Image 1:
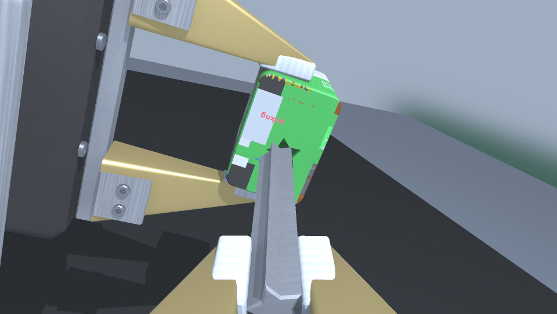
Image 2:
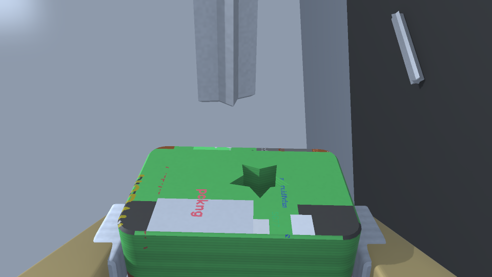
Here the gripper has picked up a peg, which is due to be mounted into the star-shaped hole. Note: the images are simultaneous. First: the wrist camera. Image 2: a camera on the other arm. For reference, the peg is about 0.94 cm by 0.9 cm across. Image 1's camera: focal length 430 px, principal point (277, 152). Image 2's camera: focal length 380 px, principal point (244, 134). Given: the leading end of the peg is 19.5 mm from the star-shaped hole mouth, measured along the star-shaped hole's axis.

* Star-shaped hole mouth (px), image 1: (283, 154)
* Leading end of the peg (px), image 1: (277, 156)
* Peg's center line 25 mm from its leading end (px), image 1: (276, 196)
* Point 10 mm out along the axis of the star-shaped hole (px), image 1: (283, 166)
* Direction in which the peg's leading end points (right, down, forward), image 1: [0.01, -0.37, 0.93]
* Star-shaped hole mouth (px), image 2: (259, 178)
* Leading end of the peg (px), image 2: (224, 96)
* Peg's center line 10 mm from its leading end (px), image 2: (224, 34)
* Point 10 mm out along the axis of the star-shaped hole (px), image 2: (261, 134)
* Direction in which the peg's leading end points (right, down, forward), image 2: [-0.01, 0.87, 0.49]
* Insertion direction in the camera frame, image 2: [-0.01, 0.88, 0.48]
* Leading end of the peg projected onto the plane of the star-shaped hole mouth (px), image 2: (226, 191)
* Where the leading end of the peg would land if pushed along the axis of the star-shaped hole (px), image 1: (276, 134)
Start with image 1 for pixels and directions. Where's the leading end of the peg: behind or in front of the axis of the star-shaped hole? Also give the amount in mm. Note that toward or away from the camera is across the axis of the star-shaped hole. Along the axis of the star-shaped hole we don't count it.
In front, 8 mm
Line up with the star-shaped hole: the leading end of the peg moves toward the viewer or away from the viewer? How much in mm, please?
Away, 8 mm
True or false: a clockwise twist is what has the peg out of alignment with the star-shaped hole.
False
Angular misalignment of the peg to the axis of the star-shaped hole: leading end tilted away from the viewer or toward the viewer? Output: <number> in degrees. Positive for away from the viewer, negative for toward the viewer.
0
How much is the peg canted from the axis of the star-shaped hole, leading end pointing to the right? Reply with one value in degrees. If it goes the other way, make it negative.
1
